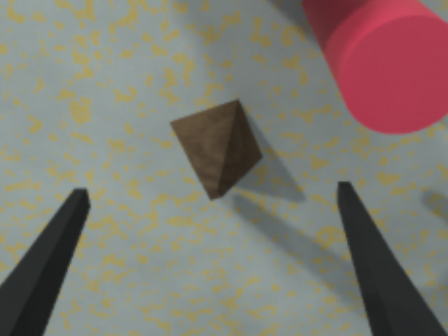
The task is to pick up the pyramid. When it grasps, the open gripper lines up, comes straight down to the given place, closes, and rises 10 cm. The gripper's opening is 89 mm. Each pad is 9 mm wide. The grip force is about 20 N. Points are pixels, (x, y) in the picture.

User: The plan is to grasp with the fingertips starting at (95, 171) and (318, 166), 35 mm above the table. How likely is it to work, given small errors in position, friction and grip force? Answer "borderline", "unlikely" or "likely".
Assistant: borderline
